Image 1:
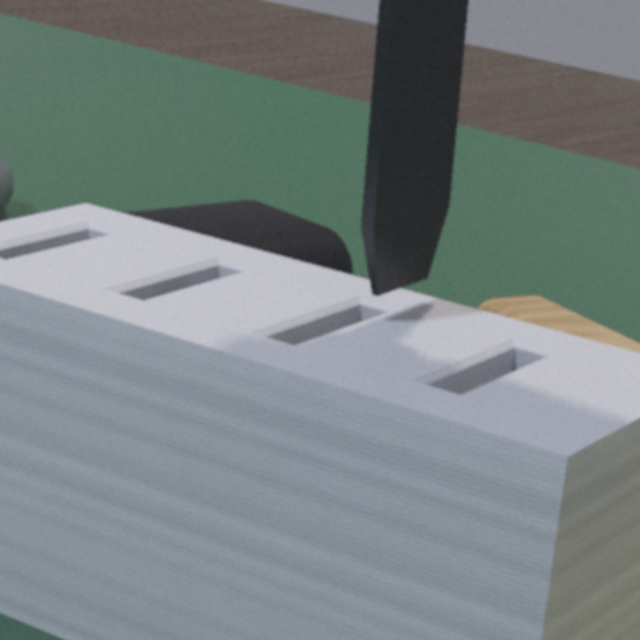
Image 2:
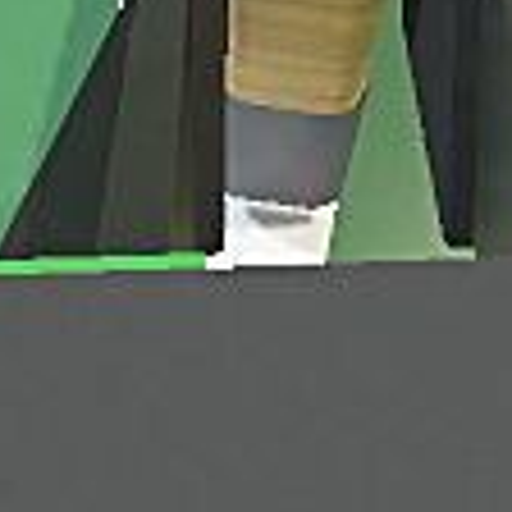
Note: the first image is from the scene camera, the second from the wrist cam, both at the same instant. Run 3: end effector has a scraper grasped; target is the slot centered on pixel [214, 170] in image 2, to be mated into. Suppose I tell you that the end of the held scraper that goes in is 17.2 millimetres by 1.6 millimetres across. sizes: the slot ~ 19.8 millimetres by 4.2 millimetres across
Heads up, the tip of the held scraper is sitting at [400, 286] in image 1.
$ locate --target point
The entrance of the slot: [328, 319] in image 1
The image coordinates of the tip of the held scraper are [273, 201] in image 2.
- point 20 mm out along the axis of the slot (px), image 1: [347, 137]
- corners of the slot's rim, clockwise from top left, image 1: [259, 332], [360, 298], [392, 307], [292, 342]
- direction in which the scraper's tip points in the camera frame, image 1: [-0.07, 0.96, 0.26]
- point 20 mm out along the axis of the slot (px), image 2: [214, 135]
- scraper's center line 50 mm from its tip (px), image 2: [289, 94]
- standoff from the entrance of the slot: 2.9 mm
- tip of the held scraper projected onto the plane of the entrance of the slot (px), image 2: [273, 205]
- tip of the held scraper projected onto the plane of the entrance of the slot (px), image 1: [397, 311]
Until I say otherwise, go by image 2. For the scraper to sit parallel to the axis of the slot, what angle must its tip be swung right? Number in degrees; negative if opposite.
0.7
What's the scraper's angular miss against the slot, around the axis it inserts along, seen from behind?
2.0 degrees counterclockwise
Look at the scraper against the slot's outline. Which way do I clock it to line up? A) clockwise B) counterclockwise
A
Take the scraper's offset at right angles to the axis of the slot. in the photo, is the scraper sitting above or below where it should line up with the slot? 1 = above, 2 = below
2
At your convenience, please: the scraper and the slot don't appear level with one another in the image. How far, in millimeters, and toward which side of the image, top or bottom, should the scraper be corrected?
Toward the top, 4.7 mm
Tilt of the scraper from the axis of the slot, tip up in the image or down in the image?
down
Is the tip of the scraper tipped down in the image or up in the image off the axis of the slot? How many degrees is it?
down, 1.9 deg
